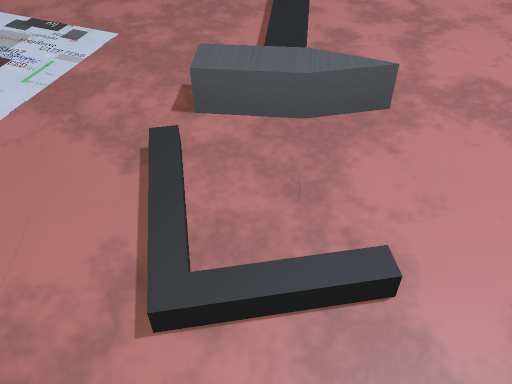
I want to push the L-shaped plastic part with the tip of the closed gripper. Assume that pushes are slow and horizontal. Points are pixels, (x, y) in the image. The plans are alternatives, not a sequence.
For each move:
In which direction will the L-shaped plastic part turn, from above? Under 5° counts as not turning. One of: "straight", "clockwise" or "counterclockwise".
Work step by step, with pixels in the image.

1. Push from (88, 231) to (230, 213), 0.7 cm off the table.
Center of mass: (215, 238)
Looking along the push, its line passes 1.3 cm left of the center of mass.
Pushing on the left turns it clockwise.
Answer: clockwise

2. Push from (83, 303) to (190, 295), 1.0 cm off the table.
Center of mass: (215, 238)
Looking along the push, its line passes 2.9 cm right of the center of mass.
Pushing on the right turns it counterclockwise.
Answer: counterclockwise

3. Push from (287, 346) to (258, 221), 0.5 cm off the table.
Center of mass: (215, 238)
Looking along the push, its line passes 2.0 cm right of the center of mass.
Pushing on the right turns it counterclockwise.
Answer: counterclockwise

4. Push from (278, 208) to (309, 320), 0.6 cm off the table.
Center of mass: (215, 238)
Looking along the push, its line passes 3.0 cm left of the center of mass.
Pushing on the left turns it clockwise.
Answer: clockwise

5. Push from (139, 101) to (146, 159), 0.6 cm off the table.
Center of mass: (215, 238)
Looking along the push, its line passes 2.5 cm right of the center of mass.
The fingertip meets that side 55° from head-on, so it slides along it, and the force ends up near the center of mass.
Answer: straight

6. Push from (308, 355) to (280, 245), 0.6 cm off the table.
Center of mass: (215, 238)
Looking along the push, its line passes 2.6 cm right of the center of mass.
Pushing on the right turns it counterclockwise.
Answer: counterclockwise
